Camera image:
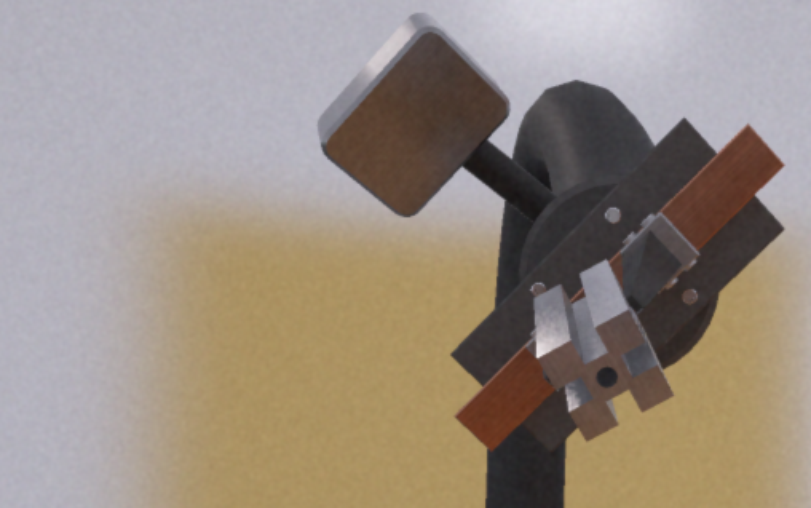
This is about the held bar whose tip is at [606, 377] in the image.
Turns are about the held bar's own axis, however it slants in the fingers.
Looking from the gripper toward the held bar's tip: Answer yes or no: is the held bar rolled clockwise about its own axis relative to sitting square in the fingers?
no

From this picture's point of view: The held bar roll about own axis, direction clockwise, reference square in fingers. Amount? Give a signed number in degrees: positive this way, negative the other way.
+17

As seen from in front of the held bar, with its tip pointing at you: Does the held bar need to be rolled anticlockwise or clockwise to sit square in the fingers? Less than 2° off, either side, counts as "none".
anticlockwise
